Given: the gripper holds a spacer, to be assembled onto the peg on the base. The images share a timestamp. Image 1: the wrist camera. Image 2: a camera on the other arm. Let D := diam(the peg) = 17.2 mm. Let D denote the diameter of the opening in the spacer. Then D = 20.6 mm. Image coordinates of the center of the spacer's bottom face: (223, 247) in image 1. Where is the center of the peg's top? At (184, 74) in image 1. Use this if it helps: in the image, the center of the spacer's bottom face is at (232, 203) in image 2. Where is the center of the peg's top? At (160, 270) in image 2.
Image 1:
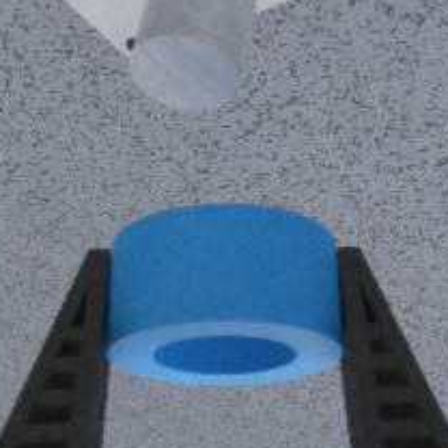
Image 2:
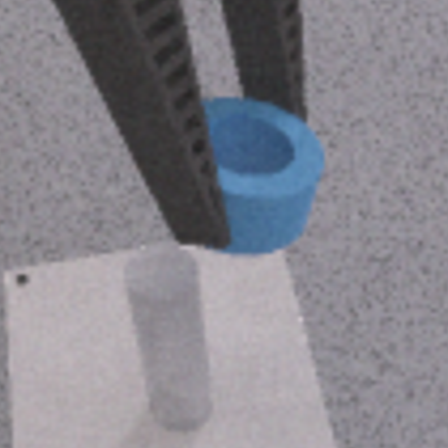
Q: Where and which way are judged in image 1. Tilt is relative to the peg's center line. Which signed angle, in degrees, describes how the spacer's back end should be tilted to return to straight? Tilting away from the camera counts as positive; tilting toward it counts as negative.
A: -8°
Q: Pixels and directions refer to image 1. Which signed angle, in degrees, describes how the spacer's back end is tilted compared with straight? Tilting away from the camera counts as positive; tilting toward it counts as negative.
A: +8°
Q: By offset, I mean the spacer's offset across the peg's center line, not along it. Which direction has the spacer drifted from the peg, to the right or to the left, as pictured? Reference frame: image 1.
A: It has drifted to the right.
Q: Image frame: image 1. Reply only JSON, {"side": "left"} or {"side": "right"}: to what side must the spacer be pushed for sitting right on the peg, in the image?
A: {"side": "left"}
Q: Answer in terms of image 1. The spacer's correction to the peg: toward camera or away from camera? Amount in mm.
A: Toward camera, 13 mm.
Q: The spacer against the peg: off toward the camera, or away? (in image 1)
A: away
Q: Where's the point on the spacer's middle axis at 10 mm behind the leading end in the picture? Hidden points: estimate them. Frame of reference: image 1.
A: (224, 312)
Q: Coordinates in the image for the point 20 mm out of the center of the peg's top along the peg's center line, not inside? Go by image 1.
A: (156, 183)
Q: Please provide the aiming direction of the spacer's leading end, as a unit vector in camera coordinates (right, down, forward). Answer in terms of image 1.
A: [-0.01, -0.88, 0.48]
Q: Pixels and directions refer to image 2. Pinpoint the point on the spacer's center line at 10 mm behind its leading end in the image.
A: (240, 168)
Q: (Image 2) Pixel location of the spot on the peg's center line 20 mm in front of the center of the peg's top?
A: (151, 210)
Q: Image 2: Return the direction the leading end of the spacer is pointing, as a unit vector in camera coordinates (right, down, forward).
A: [-0.16, 0.65, 0.74]
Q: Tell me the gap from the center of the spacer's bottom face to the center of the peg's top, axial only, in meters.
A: 0.020
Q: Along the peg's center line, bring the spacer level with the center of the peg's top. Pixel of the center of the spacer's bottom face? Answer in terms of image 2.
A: (236, 263)
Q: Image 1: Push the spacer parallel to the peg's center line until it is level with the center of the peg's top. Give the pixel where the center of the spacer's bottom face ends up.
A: (244, 141)
